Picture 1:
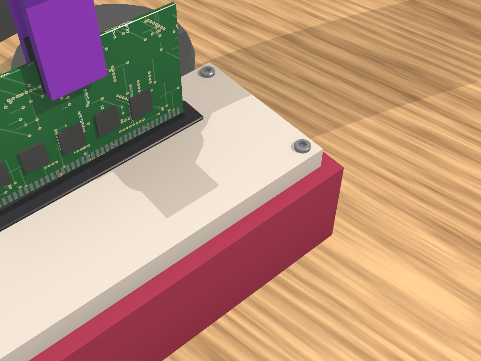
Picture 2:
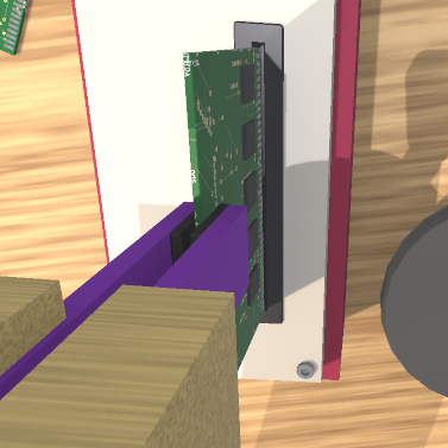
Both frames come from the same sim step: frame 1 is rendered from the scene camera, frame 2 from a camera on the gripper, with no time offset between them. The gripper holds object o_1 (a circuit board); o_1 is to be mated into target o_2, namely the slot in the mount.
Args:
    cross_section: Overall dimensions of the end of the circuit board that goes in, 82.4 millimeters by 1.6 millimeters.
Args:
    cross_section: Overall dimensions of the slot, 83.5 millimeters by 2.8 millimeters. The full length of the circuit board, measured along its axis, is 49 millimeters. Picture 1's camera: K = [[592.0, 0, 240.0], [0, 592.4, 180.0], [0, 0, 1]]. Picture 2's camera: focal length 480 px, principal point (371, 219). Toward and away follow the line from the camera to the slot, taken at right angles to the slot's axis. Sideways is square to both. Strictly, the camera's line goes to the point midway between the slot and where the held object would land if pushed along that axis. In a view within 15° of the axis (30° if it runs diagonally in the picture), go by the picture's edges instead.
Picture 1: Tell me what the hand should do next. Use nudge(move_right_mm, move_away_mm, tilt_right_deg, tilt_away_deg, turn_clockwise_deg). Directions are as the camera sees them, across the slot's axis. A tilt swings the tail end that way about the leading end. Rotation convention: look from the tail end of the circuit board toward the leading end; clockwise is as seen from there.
nudge(-0.3, -0.3, -1, 2, 0)
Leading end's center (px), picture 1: (90, 159)
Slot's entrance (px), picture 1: (90, 163)
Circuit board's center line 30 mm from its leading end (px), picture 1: (75, 96)
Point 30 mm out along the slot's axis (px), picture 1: (72, 100)
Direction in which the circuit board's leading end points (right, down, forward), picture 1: [-0.02, 0.65, 0.76]
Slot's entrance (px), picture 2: (260, 189)
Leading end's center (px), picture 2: (259, 192)
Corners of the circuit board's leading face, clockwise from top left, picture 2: (254, 54), (260, 55), (264, 306), (259, 306)
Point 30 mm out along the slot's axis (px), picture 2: (234, 224)
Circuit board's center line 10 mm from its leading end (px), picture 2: (251, 203)
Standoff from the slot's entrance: 1.8 mm
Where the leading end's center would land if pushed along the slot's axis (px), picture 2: (261, 191)
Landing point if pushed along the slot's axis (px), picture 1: (91, 162)
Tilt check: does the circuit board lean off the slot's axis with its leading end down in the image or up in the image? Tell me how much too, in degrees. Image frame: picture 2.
Up, 1°
